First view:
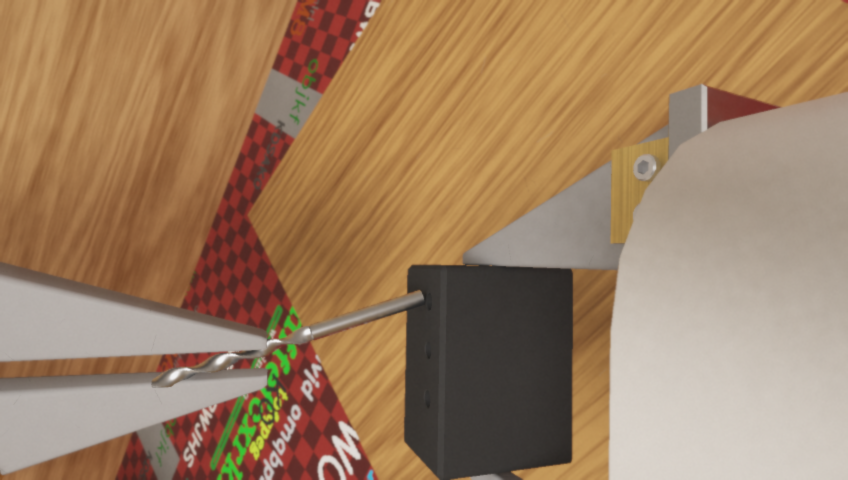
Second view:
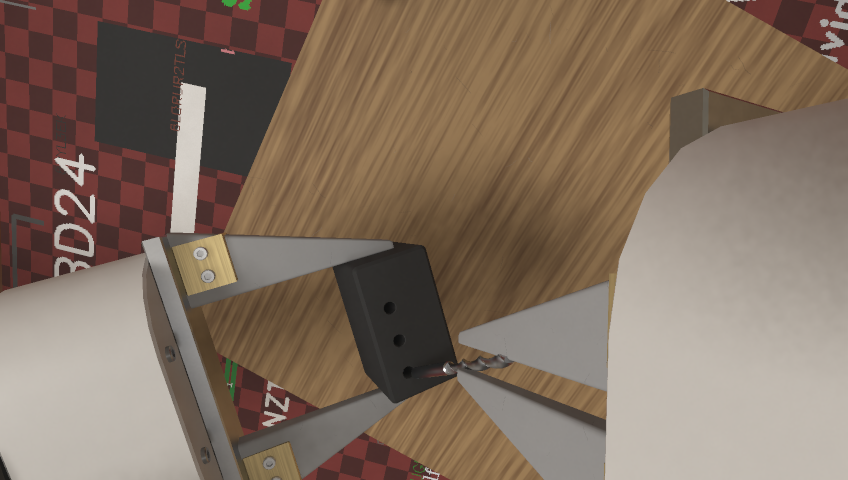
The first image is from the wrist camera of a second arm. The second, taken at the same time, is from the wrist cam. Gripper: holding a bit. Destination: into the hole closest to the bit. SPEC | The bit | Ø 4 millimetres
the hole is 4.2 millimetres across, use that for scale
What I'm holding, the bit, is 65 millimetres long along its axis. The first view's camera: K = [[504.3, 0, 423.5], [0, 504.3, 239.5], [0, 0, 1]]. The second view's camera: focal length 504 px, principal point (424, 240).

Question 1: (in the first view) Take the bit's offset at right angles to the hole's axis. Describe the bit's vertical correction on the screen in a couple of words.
Move it down

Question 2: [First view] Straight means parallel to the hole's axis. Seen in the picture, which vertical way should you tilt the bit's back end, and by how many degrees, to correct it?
Up, 17°

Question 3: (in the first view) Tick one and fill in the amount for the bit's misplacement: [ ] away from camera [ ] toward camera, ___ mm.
Away from camera, 2.2 mm

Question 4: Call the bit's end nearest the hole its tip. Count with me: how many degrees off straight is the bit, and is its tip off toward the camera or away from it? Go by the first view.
8 degrees, toward the camera.

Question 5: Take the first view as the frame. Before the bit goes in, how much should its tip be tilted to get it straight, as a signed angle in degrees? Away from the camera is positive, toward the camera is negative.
+8°

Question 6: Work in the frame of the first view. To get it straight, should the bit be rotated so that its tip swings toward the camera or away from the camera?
Away from the camera
